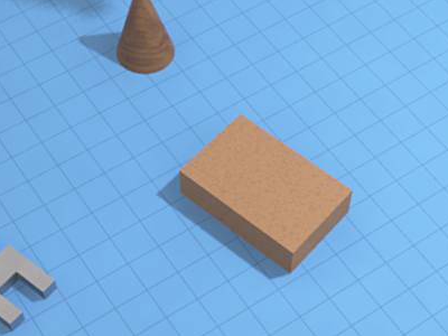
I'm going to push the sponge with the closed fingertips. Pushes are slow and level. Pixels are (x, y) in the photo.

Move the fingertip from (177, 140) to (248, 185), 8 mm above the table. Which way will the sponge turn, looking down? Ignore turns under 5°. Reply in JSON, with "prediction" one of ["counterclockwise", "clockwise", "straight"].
{"prediction": "straight"}

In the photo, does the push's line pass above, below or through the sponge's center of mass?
Through it

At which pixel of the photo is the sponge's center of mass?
(264, 191)
